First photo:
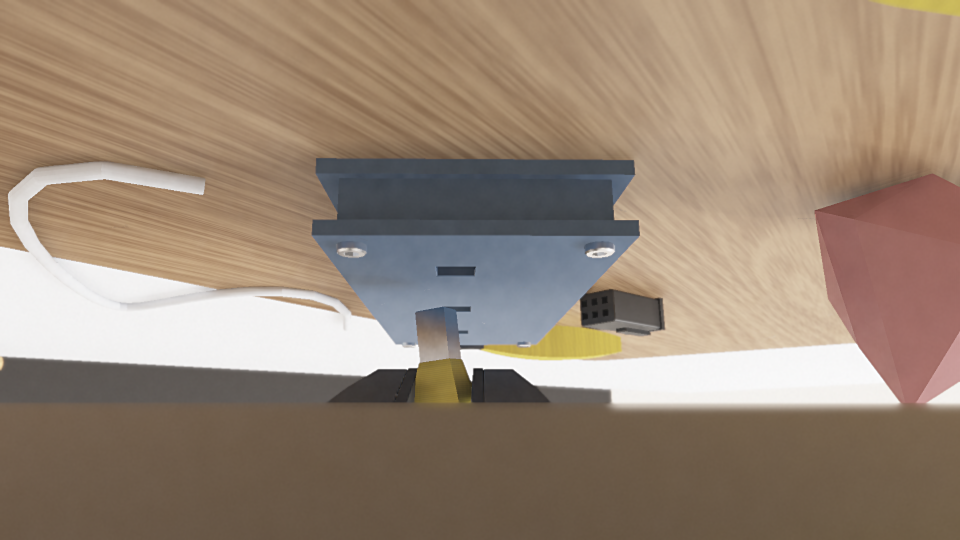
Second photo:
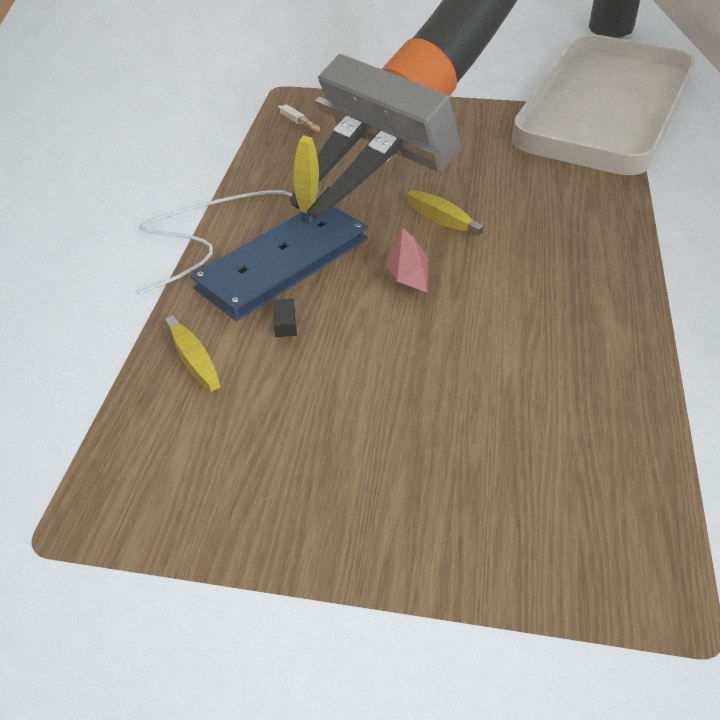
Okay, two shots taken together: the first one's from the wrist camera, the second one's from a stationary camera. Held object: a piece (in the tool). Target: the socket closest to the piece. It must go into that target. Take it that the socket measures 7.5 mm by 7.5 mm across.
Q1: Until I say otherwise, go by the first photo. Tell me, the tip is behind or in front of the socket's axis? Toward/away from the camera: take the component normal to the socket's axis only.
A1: behind
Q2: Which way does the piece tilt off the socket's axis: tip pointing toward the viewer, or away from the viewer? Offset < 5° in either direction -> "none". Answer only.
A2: none
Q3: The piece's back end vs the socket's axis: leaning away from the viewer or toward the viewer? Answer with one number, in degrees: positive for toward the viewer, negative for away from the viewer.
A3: -1
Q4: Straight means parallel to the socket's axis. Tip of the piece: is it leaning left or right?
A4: Left.
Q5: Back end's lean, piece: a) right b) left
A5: a
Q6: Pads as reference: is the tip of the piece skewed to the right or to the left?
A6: left
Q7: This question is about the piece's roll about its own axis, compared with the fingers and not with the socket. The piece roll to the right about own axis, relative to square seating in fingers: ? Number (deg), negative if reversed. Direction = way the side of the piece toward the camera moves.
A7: -21
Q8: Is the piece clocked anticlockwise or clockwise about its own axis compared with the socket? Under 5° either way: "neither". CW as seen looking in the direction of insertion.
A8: anticlockwise
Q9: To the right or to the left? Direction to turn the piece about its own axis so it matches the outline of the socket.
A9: right
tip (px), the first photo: (435, 310)
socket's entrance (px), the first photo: (455, 271)
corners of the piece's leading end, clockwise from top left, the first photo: (414, 311), (443, 306), (456, 309), (428, 314)
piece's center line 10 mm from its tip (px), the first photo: (440, 357)
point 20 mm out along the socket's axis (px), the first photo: (455, 373)
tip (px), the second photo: (307, 220)
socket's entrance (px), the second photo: (320, 223)
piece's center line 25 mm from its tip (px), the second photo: (306, 195)
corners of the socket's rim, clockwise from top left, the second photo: (314, 223), (321, 219), (327, 223), (320, 227)
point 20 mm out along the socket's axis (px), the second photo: (319, 202)
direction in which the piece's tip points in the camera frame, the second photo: [-0.04, 0.62, 0.78]
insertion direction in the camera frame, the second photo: [0.02, 0.69, 0.72]
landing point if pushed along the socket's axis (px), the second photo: (307, 226)
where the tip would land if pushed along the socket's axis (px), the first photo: (436, 283)
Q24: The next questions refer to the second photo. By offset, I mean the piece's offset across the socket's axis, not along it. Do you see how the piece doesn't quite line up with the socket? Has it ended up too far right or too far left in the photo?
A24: It's ended up too far left.
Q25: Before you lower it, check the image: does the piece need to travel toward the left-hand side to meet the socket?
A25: No
